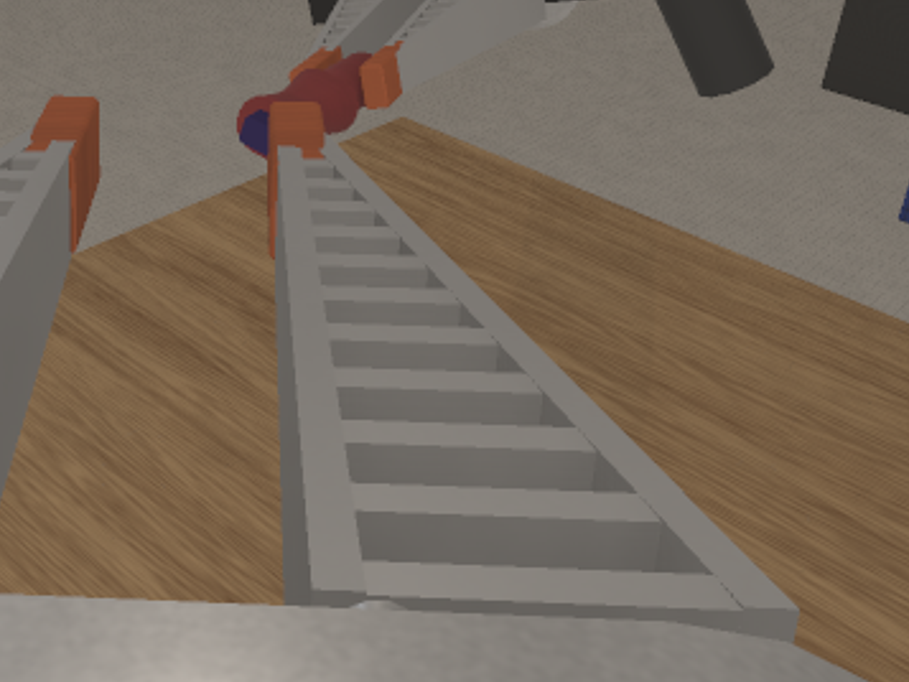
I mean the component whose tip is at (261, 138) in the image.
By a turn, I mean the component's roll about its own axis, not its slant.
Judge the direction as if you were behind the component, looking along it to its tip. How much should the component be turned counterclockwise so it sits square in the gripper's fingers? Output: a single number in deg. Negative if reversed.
-30
